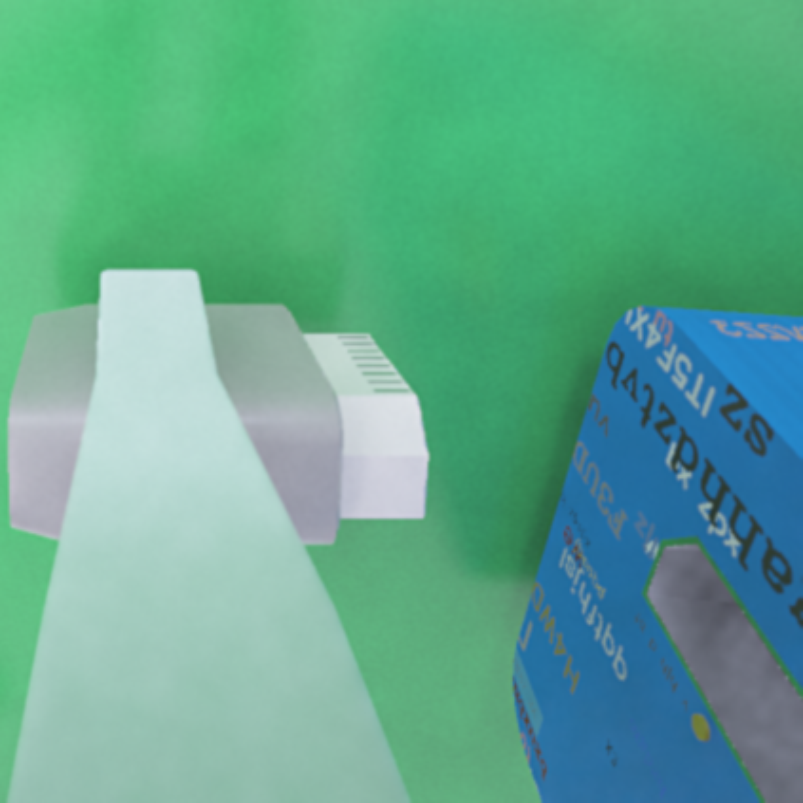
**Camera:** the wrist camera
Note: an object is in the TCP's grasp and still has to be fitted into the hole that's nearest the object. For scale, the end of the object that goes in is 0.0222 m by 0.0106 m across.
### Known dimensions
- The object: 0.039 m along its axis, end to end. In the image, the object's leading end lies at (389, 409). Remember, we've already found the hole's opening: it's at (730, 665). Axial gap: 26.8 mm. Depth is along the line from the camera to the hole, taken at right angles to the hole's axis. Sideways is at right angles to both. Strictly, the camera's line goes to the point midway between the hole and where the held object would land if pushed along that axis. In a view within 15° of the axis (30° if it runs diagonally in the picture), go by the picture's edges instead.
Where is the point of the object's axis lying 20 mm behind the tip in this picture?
(204, 409)
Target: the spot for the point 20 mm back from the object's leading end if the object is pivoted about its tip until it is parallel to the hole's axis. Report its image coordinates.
(203, 393)
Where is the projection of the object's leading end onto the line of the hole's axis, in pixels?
(420, 634)
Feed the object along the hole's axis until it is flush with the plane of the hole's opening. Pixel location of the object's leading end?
(648, 430)
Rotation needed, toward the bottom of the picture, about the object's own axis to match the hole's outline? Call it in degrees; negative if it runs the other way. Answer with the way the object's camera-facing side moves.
14
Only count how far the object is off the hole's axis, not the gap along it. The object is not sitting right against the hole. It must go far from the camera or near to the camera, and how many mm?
Near to the camera, by 6 mm.
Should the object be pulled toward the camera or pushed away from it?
pulled
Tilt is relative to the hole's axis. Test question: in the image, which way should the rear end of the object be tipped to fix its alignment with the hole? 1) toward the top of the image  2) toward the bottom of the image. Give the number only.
1
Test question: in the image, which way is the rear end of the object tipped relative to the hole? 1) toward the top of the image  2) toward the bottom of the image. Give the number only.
2
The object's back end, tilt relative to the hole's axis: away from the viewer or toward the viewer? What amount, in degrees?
2° toward
